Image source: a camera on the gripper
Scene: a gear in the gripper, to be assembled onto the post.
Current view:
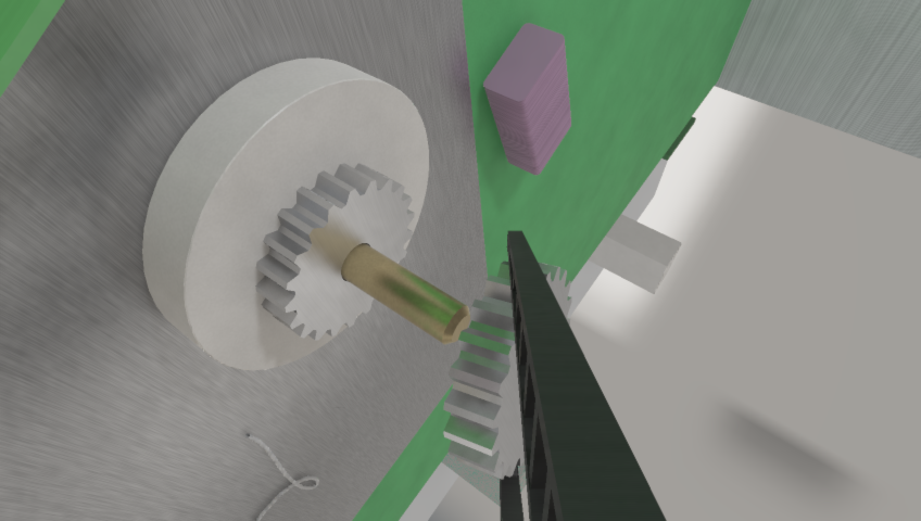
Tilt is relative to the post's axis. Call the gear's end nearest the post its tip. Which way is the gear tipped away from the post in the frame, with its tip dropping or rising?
dropping
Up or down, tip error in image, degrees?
Down 14°
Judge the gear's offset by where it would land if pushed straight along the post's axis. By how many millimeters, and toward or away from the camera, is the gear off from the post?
2.1 mm toward the camera.
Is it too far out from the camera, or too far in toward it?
Too far in toward the camera, 2.1 mm.
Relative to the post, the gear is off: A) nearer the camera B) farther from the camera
A
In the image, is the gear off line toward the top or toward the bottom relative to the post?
Toward the bottom
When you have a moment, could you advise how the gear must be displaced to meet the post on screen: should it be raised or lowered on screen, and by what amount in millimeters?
Raised, 1.9 mm
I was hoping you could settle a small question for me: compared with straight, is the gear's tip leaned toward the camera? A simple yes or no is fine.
No
